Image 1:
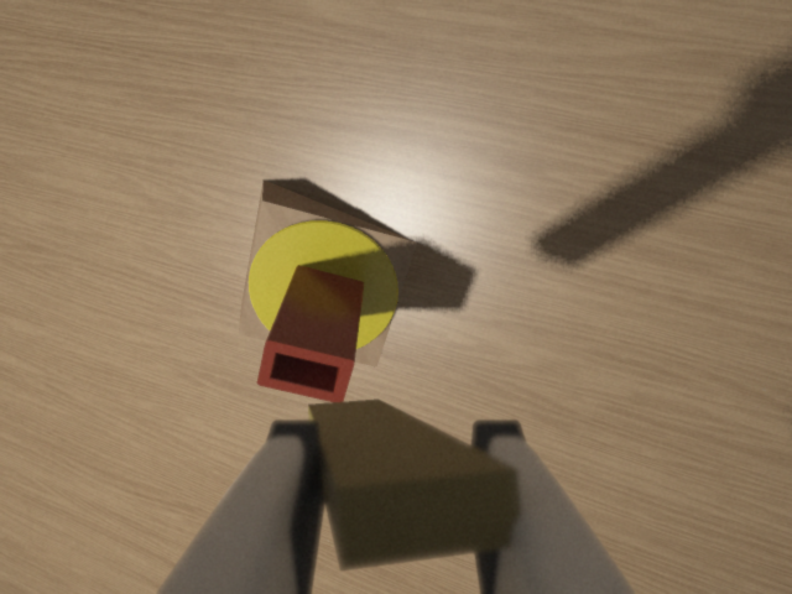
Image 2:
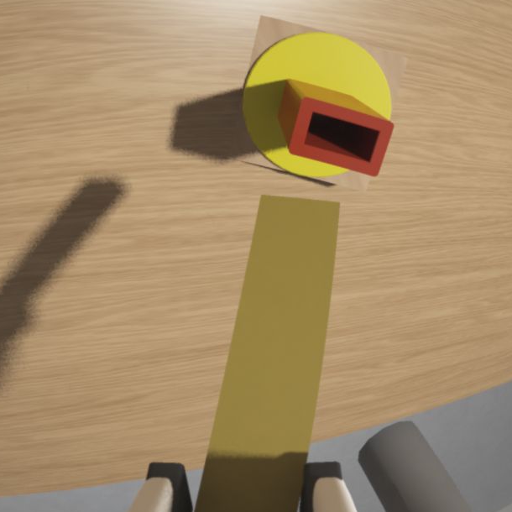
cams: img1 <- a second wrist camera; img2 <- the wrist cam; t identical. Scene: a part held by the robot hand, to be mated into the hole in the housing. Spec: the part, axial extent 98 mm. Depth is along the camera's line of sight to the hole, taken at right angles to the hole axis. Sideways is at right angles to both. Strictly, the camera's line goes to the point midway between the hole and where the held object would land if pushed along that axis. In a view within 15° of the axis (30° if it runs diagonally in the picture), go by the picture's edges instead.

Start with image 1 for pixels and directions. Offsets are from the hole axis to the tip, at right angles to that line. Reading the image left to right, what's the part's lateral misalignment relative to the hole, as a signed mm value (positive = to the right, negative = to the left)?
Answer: +14.7 mm

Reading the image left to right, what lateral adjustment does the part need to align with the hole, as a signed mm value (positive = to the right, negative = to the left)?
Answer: -14.7 mm

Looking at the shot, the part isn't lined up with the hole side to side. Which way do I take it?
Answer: Left

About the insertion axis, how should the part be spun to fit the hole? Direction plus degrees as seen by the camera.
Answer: CW 16.0°

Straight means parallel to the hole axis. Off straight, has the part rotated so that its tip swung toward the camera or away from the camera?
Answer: Away from the camera

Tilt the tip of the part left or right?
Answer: Right

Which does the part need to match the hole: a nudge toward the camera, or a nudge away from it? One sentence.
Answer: It needs a nudge away from the camera.
